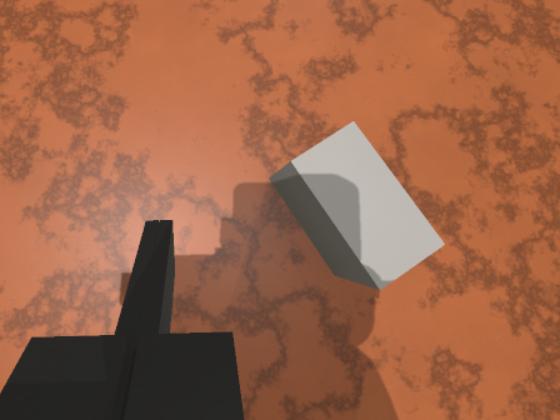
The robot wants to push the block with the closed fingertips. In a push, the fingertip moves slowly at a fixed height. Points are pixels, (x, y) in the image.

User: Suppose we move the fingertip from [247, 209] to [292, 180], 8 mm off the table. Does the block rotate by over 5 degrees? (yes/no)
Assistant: yes
